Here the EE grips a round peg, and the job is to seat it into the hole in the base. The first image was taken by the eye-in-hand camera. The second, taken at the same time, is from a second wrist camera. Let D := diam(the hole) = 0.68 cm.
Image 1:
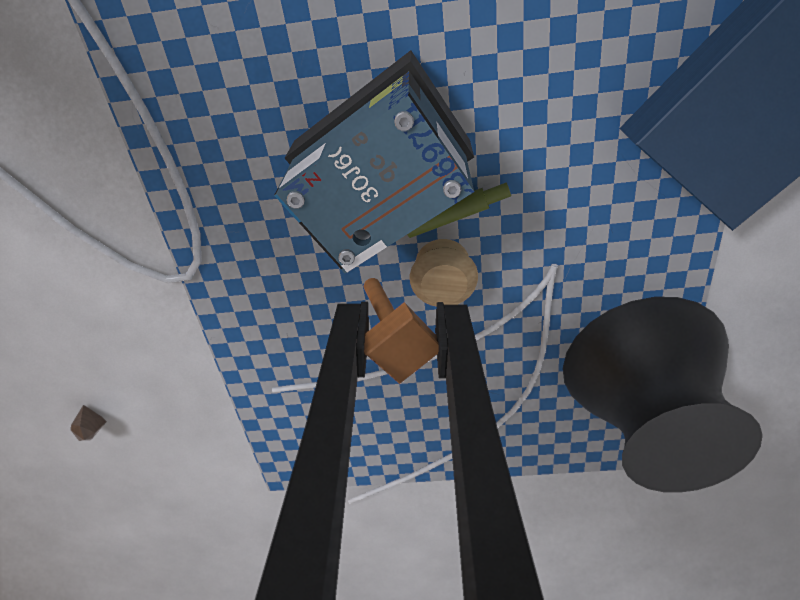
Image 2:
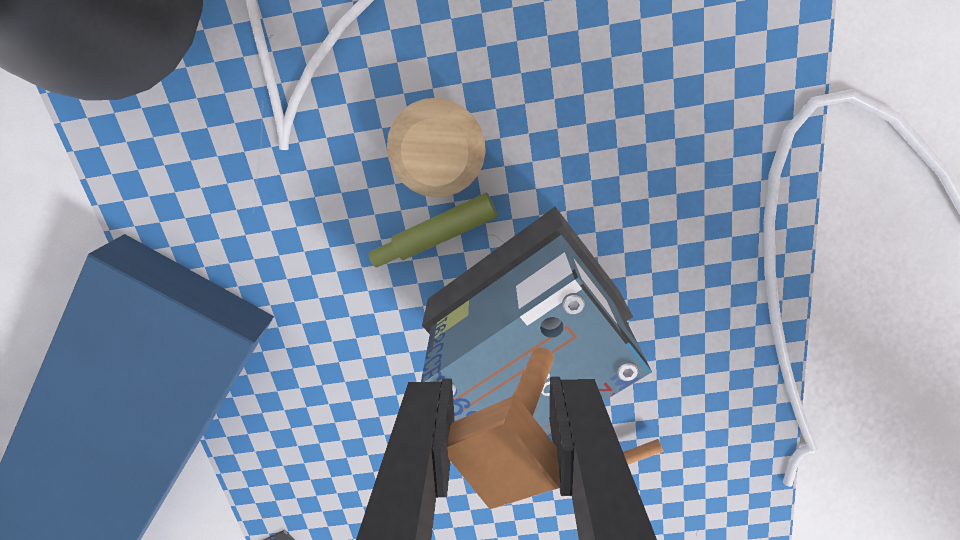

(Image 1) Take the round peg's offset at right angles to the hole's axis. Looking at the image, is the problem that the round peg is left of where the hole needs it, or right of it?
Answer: It's right of it.
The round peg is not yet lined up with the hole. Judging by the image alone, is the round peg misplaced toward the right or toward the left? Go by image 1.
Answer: Toward the right
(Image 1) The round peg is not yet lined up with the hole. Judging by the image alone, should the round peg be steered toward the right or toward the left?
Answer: Toward the left
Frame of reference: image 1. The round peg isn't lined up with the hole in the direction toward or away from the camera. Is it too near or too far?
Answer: Too far
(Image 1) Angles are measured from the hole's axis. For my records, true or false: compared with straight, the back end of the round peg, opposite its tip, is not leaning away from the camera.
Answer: True
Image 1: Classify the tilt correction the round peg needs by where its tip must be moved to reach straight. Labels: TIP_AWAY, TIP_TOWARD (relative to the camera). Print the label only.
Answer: TIP_TOWARD
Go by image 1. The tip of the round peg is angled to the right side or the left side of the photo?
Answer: It is angled to the left side.
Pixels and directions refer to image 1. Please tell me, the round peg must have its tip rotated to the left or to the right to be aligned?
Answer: To the right.
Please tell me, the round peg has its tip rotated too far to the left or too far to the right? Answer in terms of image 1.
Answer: Too far to the left.
